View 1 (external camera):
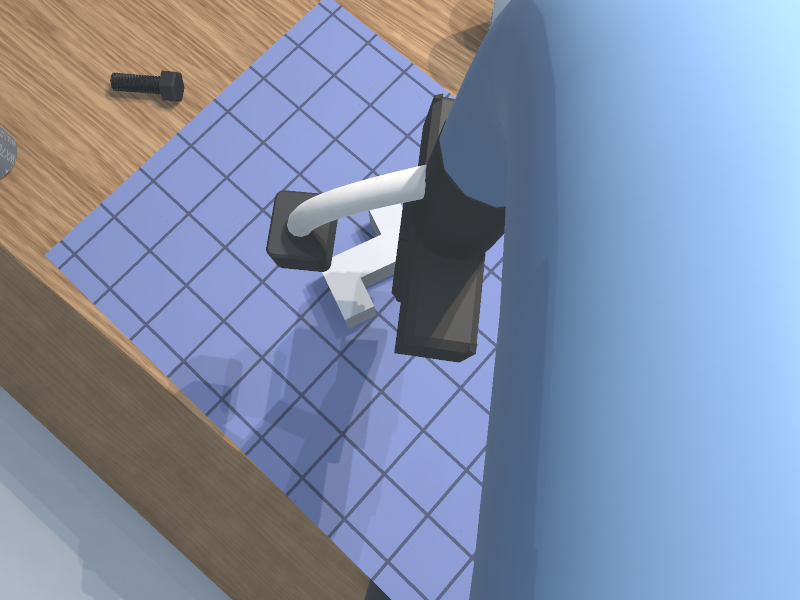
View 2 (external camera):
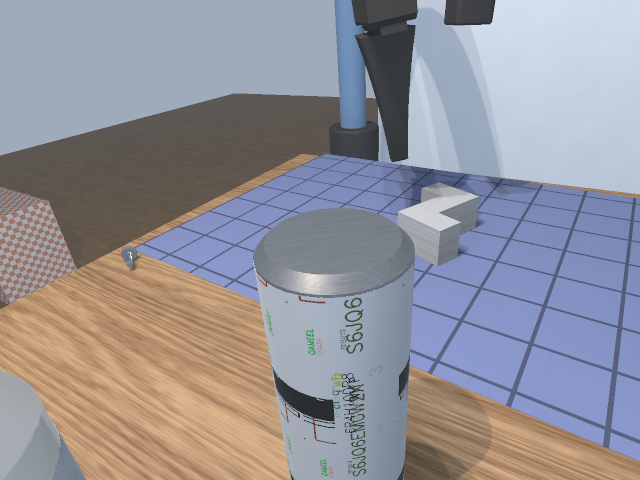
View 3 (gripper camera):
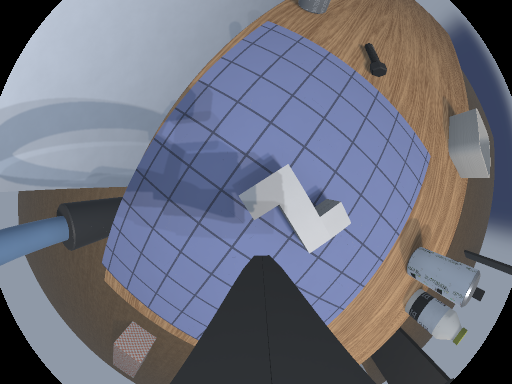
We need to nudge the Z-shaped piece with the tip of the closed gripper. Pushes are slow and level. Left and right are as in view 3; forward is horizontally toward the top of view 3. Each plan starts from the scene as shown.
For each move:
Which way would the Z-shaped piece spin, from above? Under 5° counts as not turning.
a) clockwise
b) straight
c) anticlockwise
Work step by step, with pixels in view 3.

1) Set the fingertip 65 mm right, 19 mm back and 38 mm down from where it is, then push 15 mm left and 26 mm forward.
Center of mass: [295, 208]
Path: [324, 259] to [312, 236]
The line of the push goes through the center of mass.
That leaves almost no lever to turn it.
Answer: b

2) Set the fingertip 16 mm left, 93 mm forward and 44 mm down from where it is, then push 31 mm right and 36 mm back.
Center of mass: [295, 208]
Path: [243, 144] to [276, 183]
Looking along the push, its line passes 1 mm left of the center of mass.
That leaves almost no lever to turn it.
Answer: b

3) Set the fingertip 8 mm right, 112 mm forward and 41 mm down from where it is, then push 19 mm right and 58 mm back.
Center of mass: [295, 208]
Path: [269, 124] to [290, 186]
Looking along the push, its line passes 1 mm right of the center of mass.
That leaves almost no lever to turn it.
Answer: b
